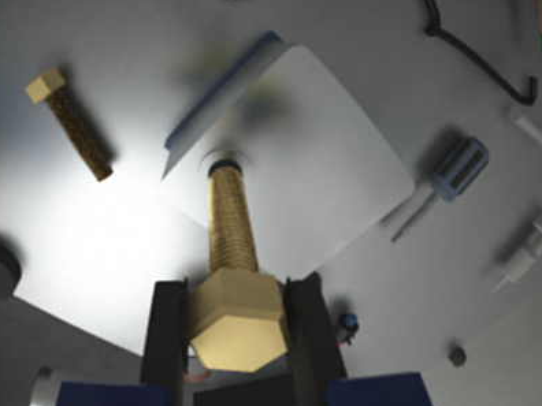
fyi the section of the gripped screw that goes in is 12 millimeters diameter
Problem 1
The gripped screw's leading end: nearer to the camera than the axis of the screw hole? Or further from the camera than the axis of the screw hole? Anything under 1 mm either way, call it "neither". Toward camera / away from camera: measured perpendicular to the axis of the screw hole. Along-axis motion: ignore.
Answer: neither
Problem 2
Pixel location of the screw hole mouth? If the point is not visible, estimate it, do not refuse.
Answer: [225, 175]
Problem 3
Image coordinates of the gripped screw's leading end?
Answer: [226, 182]
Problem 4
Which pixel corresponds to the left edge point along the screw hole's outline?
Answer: [207, 176]
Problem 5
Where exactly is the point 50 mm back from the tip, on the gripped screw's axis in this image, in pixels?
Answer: [234, 278]
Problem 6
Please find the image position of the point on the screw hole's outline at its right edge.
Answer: [243, 173]
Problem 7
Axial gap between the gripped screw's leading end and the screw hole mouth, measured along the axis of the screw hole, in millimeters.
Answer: 6.0 mm
